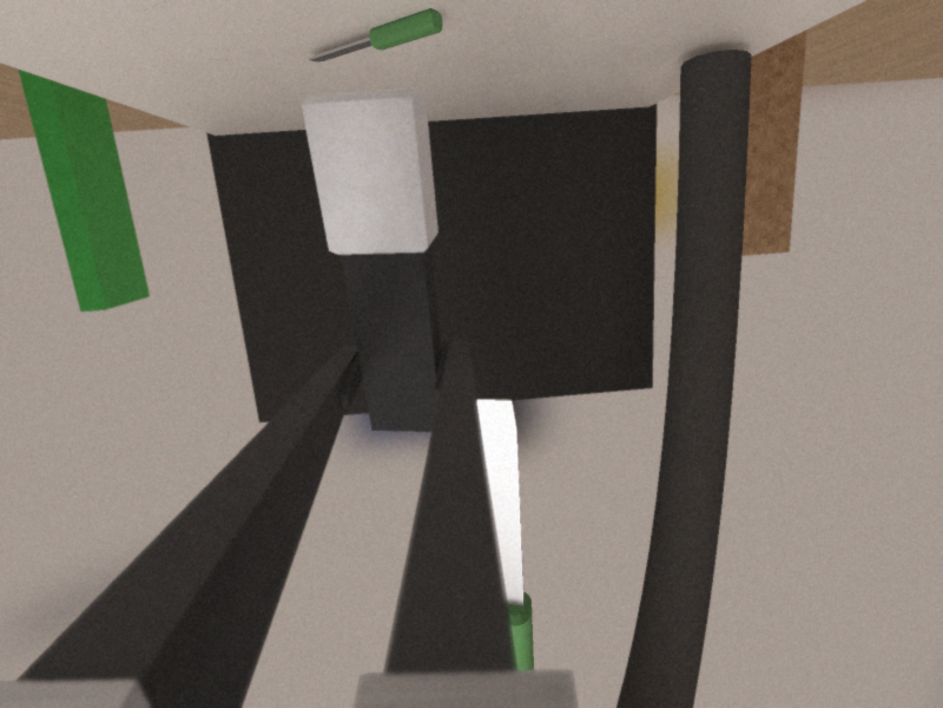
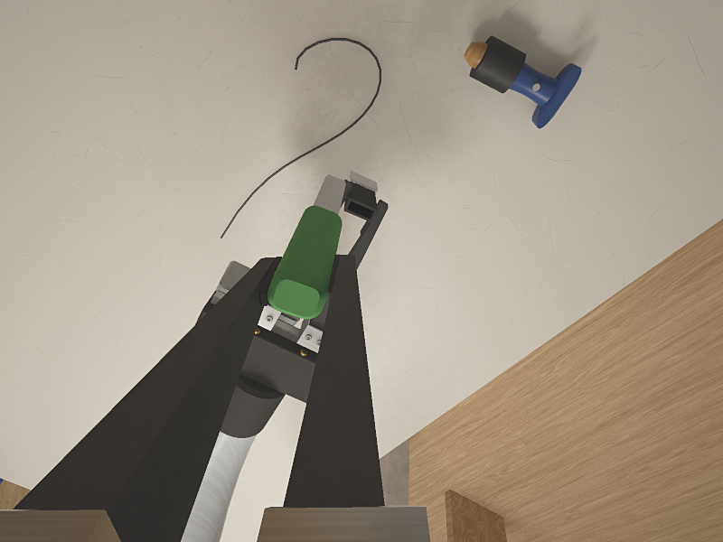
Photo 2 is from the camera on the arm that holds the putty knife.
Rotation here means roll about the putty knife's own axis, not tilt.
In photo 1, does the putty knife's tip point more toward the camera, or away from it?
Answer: toward
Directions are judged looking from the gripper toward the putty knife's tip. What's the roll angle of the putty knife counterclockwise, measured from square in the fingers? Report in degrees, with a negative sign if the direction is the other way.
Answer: -25
